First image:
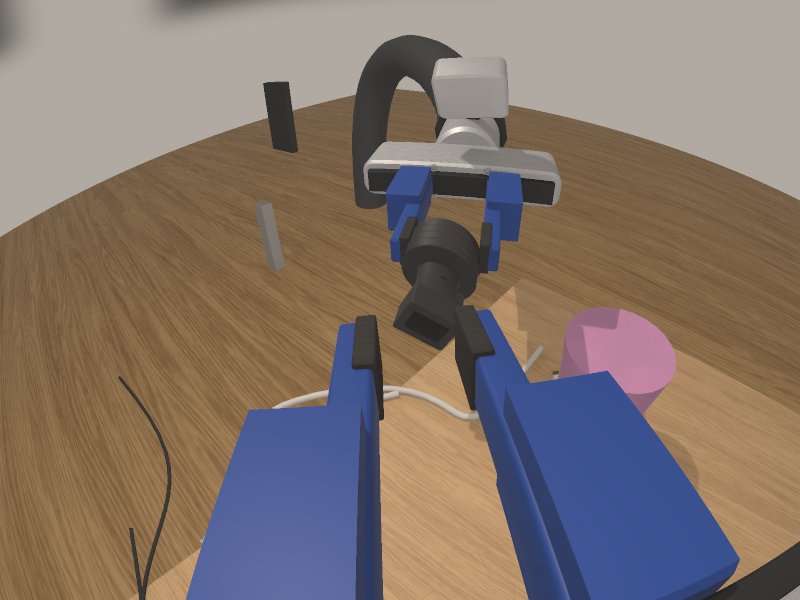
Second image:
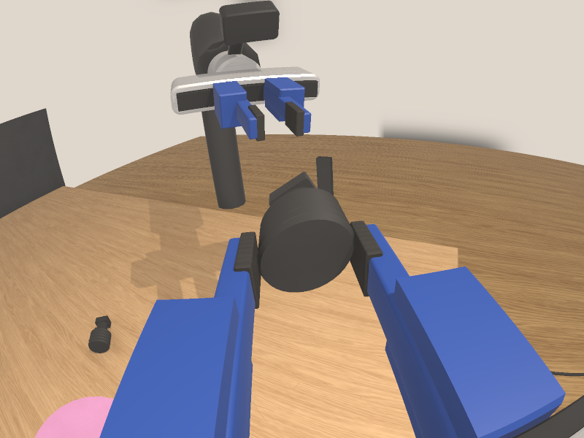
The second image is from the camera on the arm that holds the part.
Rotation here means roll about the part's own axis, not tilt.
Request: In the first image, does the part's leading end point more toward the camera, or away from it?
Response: toward
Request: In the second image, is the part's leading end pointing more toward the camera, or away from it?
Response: away
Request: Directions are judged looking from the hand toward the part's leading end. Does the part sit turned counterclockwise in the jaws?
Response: yes
